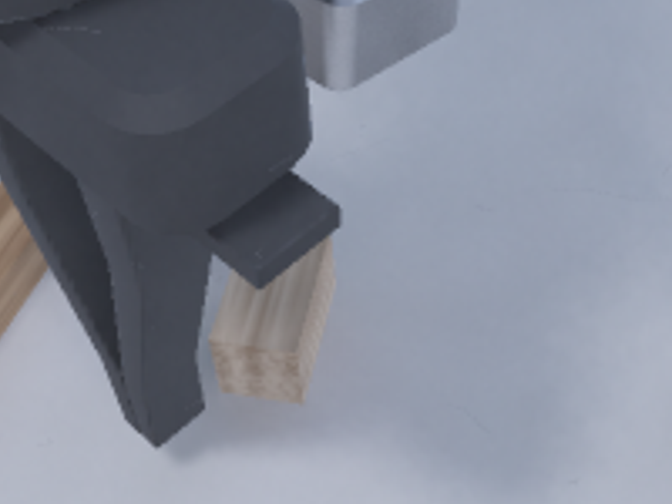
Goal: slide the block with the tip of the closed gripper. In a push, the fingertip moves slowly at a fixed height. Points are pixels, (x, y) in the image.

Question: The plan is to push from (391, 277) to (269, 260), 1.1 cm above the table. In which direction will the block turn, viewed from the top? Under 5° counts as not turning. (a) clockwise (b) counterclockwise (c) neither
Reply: b
